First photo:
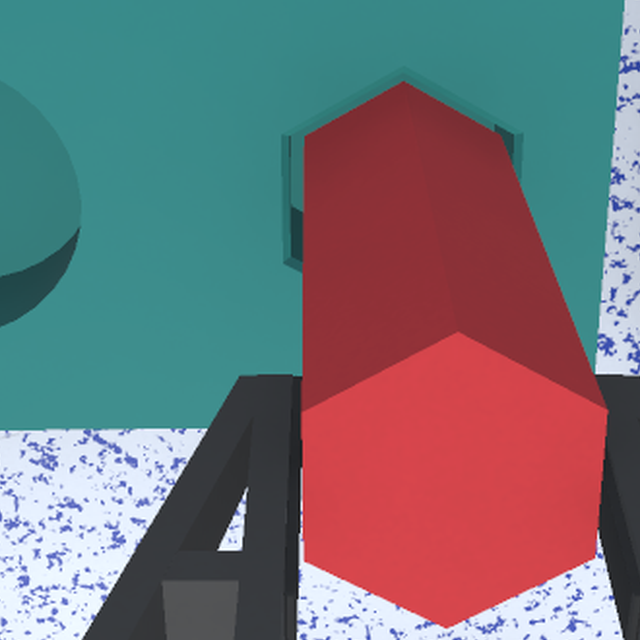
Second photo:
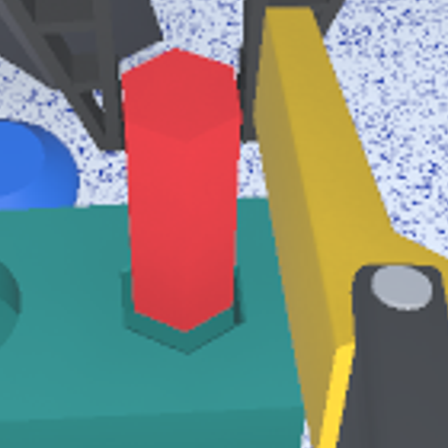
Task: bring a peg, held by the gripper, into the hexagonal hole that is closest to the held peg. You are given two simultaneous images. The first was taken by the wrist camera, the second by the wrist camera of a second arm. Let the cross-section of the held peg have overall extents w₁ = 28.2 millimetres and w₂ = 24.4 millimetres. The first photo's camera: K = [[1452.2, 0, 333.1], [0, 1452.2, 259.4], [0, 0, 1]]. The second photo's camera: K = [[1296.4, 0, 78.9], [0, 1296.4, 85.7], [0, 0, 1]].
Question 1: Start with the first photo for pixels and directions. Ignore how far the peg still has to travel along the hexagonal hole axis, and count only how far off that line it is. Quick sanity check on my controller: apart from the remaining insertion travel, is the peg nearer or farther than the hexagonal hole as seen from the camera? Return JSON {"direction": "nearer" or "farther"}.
{"direction": "nearer"}
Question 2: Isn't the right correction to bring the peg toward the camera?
No
